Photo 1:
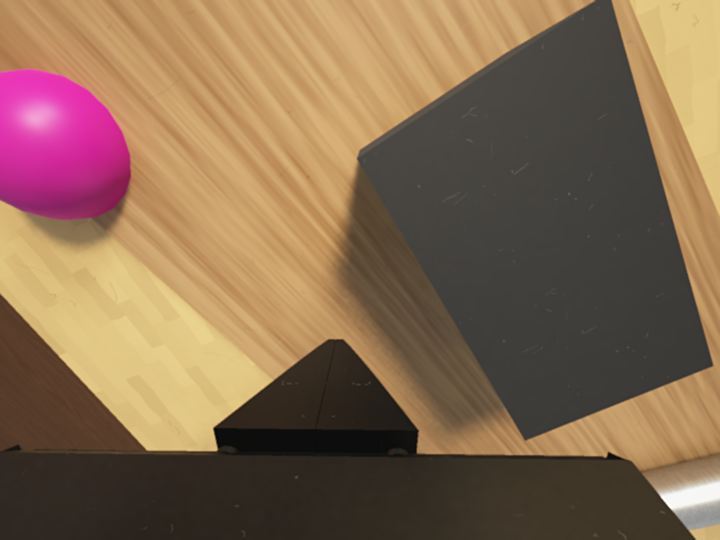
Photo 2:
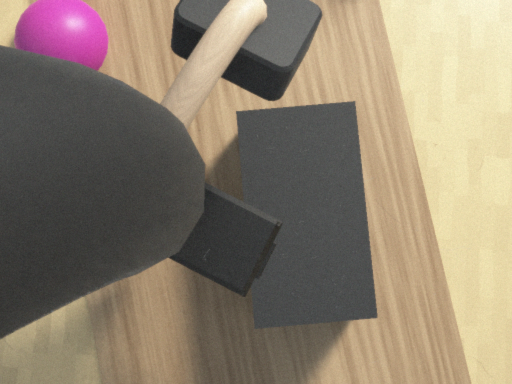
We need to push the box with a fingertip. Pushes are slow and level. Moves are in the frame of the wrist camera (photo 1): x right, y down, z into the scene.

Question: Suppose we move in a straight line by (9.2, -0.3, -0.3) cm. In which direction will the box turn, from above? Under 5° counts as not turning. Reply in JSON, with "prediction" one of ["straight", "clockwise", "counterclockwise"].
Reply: {"prediction": "counterclockwise"}

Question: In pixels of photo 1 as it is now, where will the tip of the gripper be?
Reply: (588, 341)

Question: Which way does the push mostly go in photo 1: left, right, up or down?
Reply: right

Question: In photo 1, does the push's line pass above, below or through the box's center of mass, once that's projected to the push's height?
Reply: Below it
